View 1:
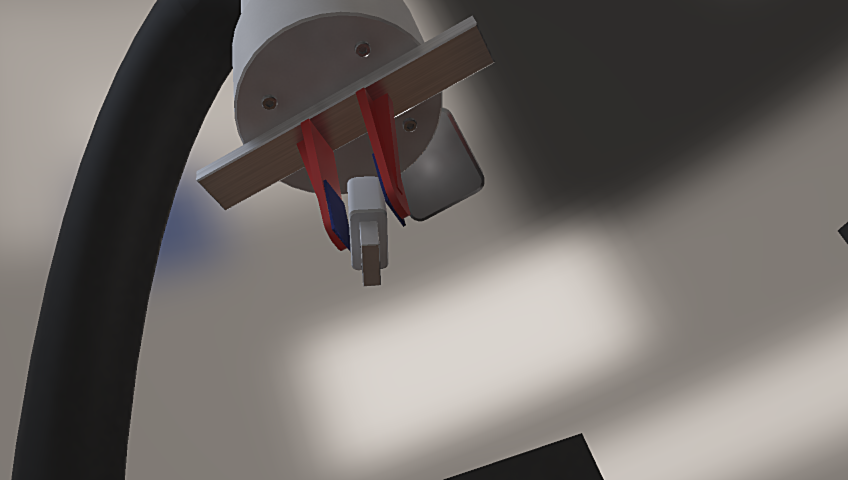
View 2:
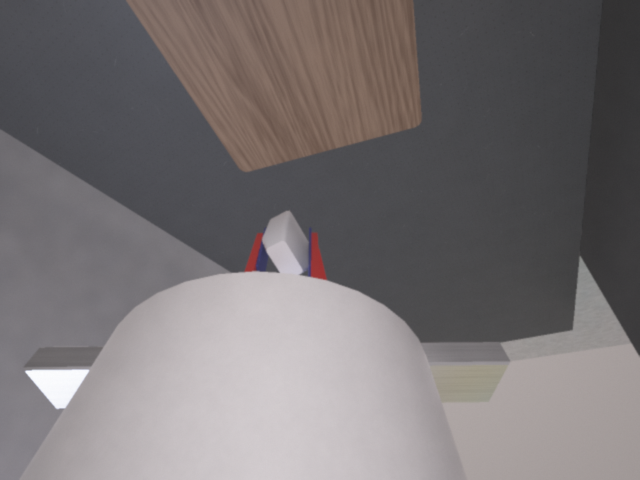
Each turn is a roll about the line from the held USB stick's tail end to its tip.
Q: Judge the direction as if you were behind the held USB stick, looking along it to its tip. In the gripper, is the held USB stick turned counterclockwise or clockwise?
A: counterclockwise

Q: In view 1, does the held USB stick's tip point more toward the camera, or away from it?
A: toward

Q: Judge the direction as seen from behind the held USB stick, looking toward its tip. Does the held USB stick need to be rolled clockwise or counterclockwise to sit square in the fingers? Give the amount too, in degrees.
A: clockwise, 28°
